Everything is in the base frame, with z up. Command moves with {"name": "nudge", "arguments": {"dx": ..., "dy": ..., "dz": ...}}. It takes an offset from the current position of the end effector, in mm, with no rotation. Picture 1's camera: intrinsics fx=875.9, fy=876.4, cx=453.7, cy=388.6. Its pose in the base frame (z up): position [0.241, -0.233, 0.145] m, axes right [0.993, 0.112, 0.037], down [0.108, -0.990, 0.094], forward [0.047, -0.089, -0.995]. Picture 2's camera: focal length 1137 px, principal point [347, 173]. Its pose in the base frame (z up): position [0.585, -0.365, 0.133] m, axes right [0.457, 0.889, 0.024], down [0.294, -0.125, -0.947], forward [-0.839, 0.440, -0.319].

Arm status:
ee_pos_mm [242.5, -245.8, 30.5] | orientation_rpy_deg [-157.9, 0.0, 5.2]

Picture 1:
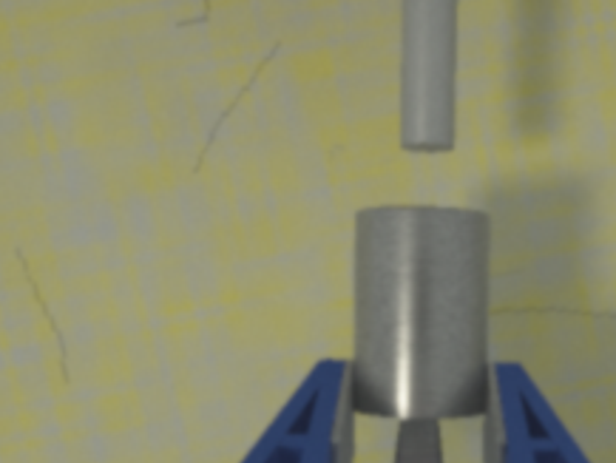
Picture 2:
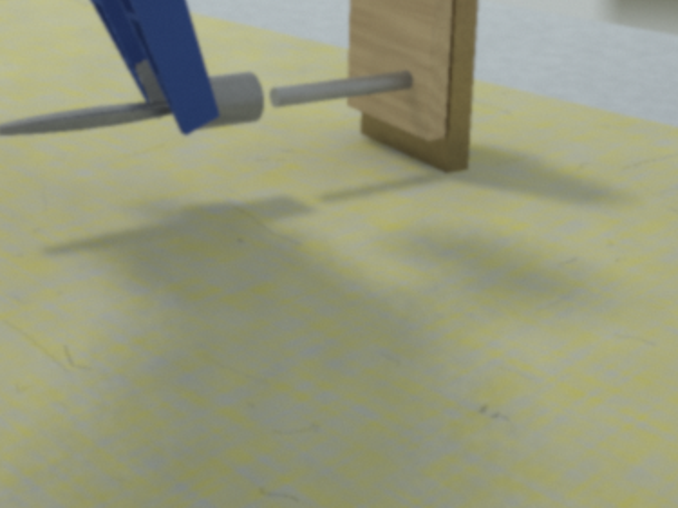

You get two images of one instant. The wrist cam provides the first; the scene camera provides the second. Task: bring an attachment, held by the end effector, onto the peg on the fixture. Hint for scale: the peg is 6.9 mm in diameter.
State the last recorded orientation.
[-157.9, 0.0, 5.2]
